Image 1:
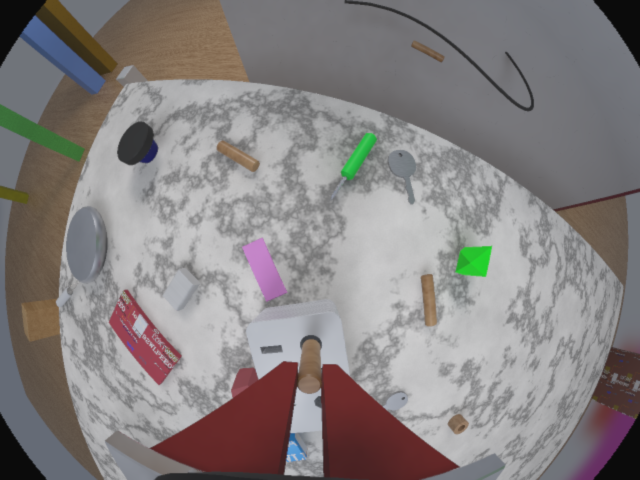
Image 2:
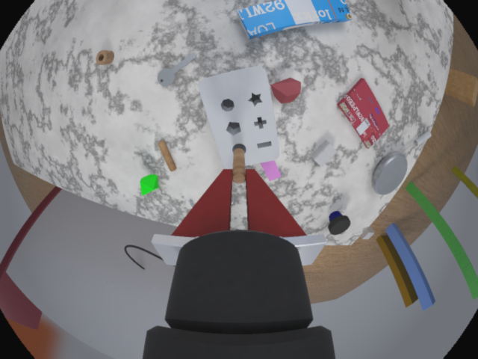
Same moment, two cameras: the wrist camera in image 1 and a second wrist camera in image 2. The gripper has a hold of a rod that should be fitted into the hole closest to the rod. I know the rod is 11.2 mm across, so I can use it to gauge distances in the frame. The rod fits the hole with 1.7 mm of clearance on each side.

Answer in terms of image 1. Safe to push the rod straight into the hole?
Yes. It's lined up and straight, so guide it straight in.
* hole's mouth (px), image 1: (311, 345)
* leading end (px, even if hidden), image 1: (311, 346)
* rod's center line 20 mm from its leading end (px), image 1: (310, 360)
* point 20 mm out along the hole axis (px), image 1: (310, 358)
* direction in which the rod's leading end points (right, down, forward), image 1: [-0.01, 0.07, 1.00]
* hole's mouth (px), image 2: (239, 149)
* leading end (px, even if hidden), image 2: (238, 152)
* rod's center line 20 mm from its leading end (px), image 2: (238, 162)
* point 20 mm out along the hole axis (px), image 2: (239, 158)
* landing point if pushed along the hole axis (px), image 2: (238, 150)
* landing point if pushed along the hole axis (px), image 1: (311, 343)
